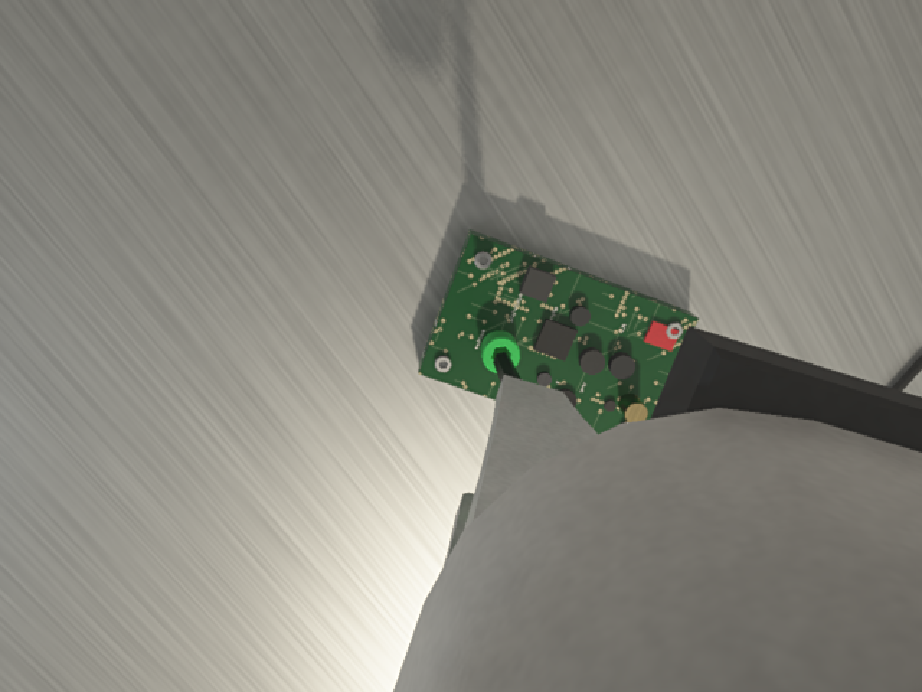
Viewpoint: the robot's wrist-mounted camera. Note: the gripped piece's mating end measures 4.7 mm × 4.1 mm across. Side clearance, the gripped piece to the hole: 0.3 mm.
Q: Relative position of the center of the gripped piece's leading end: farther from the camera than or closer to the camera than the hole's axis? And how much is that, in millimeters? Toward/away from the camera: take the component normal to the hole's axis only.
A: closer, 2.4 mm
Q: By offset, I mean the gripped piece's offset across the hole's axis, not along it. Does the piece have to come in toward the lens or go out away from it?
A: out
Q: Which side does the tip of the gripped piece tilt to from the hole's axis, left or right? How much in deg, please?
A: left, 2 degrees
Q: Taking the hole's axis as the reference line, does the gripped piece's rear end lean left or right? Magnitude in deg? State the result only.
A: right, 2 degrees
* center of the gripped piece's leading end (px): [501, 359]
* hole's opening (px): [501, 355]
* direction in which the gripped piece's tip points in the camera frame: [-0.08, -0.29, 0.95]
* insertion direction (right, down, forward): [-0.04, -0.28, 0.96]
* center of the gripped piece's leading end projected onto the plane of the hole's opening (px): [498, 347]
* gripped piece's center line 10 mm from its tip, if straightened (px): [505, 372]
